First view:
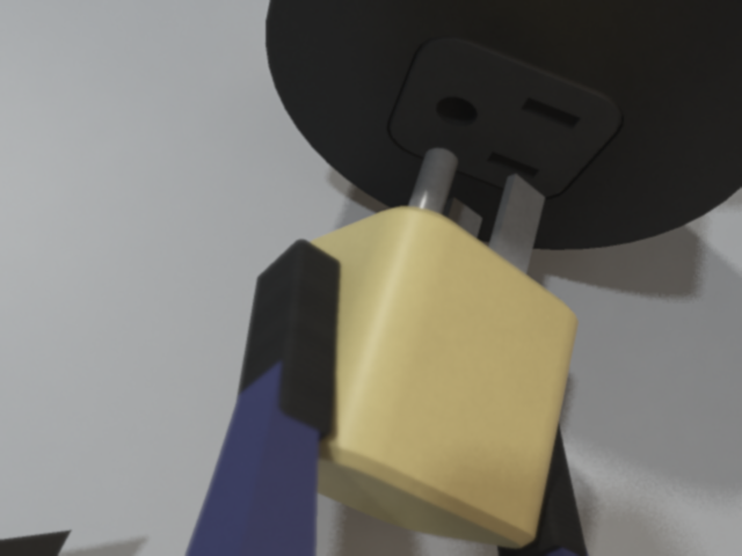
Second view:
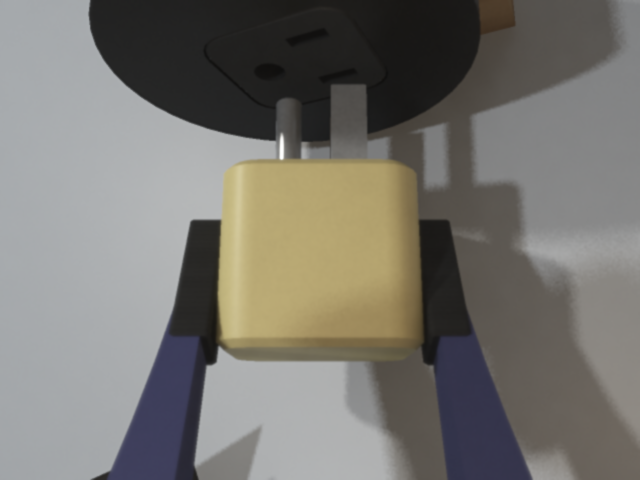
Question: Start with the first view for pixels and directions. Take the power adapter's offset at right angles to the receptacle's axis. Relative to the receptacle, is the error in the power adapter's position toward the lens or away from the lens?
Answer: Away from the lens
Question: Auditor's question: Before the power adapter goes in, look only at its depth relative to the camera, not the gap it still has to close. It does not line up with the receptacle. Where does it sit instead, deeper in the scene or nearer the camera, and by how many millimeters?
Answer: Deeper in the scene, 8.7 mm
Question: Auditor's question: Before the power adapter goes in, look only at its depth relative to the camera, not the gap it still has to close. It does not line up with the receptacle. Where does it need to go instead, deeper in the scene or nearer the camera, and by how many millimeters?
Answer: Nearer the camera, 8.7 mm
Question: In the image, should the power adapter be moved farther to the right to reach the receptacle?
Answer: Yes
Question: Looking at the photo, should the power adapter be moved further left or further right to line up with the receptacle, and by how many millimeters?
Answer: Further right, 1.5 mm
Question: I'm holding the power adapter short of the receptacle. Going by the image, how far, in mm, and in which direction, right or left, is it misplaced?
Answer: 1.5 mm, left
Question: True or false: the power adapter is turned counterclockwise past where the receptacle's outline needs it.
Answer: False
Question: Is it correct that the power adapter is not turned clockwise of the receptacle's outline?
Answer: No
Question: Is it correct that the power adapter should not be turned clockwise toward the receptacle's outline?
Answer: Yes
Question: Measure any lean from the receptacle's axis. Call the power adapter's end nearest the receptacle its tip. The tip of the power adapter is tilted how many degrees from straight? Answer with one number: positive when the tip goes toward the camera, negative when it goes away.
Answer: +2°
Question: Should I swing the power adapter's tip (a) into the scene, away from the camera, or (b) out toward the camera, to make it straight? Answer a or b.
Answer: a
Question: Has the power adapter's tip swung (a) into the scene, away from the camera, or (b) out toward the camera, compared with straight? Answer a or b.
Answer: b
